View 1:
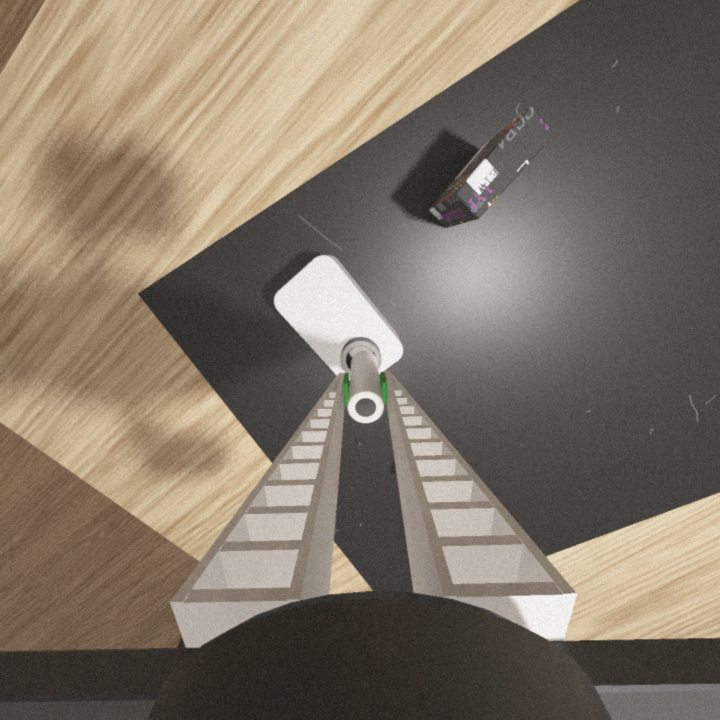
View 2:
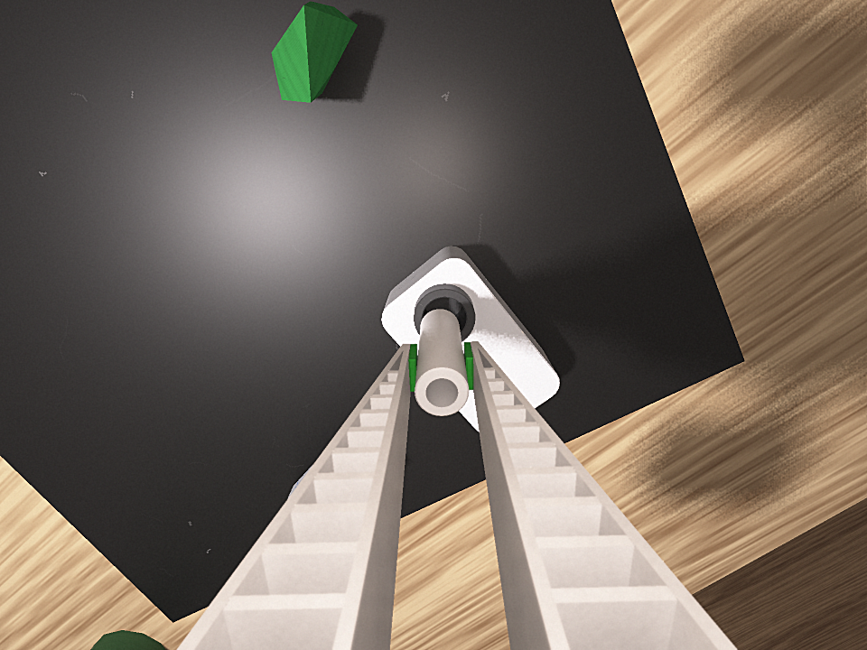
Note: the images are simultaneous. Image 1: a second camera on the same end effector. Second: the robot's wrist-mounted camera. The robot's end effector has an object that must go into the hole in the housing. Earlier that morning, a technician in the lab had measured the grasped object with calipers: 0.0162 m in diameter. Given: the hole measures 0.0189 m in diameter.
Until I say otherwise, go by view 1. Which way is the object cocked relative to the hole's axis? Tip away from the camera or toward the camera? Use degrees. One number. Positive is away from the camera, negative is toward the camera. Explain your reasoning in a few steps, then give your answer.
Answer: If it were straight, the object would be seen about 20° from end-on
It's seen about 20° from end-on
Its back end leans 20 - 20 = 0°
So: 0
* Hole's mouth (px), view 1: [360, 360]
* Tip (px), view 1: [364, 363]
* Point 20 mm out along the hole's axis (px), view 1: [360, 371]
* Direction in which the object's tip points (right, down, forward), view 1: [0.00, -0.33, 0.94]
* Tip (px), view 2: [439, 327]
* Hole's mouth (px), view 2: [444, 318]
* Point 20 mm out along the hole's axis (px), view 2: [445, 335]
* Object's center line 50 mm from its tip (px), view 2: [441, 381]
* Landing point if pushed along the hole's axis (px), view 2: [439, 321]
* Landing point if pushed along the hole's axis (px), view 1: [364, 358]
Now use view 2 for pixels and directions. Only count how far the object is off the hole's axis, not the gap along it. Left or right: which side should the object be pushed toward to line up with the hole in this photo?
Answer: right
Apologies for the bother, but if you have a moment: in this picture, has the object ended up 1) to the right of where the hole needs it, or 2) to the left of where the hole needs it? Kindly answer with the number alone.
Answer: 2
